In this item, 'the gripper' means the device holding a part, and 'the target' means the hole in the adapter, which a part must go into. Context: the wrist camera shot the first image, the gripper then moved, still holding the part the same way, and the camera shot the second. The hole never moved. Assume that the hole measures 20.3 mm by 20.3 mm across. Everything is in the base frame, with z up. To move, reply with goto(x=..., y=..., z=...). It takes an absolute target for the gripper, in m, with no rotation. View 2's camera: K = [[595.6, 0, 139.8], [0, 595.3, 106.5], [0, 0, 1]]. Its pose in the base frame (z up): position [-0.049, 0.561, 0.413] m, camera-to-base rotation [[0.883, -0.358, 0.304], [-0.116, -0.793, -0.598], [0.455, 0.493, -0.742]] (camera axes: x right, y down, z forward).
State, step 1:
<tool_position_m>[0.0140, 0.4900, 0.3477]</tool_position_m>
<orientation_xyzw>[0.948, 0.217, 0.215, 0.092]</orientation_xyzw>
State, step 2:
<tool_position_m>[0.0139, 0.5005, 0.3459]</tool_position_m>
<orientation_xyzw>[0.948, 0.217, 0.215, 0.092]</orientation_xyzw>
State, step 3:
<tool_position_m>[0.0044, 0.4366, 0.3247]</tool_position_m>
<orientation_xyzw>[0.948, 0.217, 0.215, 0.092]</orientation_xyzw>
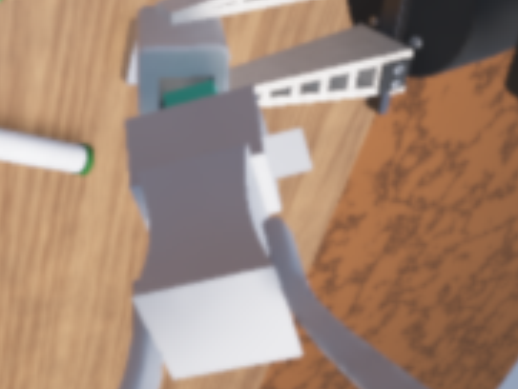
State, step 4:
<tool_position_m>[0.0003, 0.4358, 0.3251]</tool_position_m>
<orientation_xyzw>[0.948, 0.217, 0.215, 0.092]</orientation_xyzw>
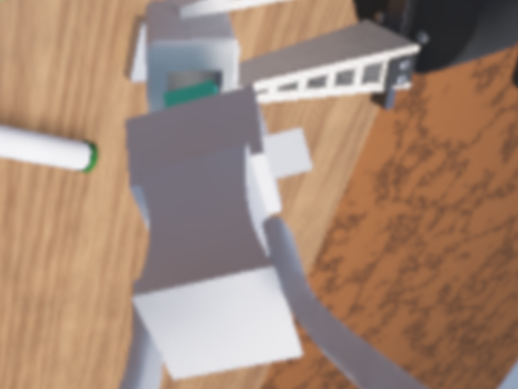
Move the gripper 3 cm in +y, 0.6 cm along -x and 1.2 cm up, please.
goto(x=-0.0057, y=0.4658, z=0.3371)
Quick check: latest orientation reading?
[0.948, 0.217, 0.215, 0.092]
